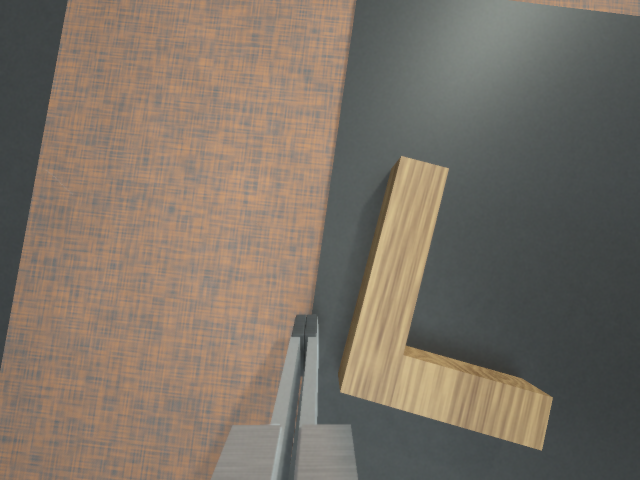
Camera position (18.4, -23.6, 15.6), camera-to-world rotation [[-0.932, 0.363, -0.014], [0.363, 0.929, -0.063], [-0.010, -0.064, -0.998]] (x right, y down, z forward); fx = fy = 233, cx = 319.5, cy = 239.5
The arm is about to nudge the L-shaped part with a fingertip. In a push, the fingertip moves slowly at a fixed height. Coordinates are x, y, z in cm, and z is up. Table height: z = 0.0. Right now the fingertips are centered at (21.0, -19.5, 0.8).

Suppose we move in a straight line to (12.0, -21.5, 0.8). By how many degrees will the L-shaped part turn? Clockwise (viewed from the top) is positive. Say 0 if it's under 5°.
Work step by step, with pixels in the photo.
The push goes from (307, 332) to (429, 250).
In the photo, it goes mostly right.
The center of mass is at (416, 318).
The push's line passes above the center of mass.
Pushing right, above the center of mass, turns it clockwise.
Answer: 21

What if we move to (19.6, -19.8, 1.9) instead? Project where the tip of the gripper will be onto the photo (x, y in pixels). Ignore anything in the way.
(327, 325)

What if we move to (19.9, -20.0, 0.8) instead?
(321, 317)

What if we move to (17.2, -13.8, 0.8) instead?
(398, 399)
